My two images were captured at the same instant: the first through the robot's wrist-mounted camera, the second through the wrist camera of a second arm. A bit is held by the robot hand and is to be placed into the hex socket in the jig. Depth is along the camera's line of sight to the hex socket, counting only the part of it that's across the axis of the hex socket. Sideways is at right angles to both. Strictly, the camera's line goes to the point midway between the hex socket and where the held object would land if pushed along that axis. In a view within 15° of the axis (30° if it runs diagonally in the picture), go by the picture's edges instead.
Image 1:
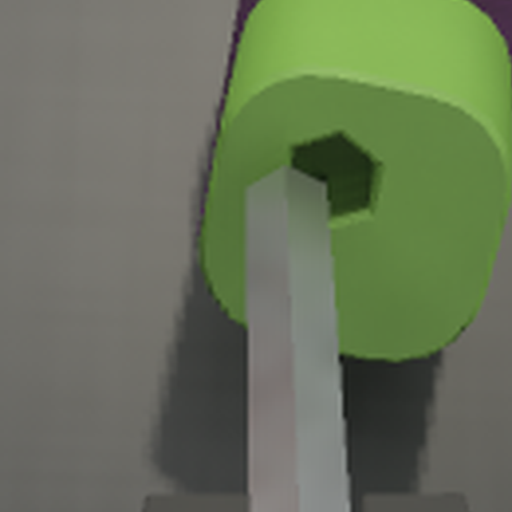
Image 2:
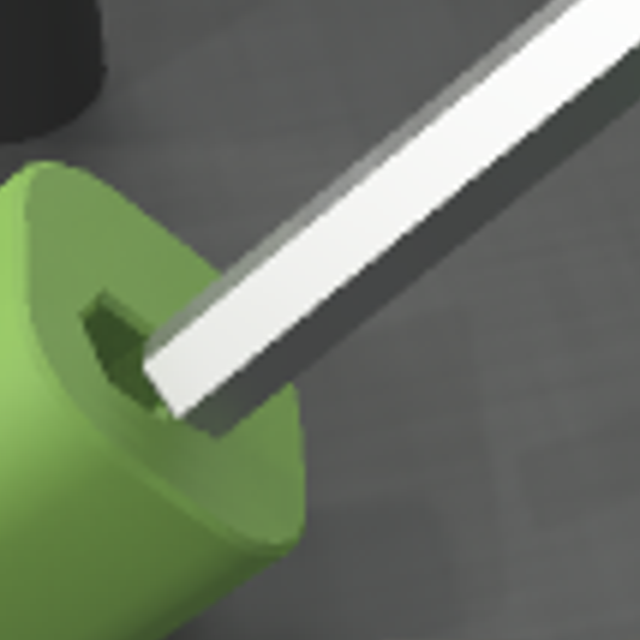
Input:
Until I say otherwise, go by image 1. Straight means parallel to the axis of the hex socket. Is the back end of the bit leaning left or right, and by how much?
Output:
Right, 5.5°
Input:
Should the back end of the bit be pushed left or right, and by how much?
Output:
Left, 5.5°
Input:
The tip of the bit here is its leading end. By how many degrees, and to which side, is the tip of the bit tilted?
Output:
5.5° to the left
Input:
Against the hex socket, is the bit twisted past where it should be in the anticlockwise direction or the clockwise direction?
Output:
anticlockwise
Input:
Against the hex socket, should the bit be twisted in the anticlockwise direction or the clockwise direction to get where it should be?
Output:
clockwise
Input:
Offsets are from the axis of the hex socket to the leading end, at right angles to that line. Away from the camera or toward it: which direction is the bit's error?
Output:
Away from the camera.
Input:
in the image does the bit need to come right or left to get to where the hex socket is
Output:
right
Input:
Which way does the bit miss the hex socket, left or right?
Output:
left
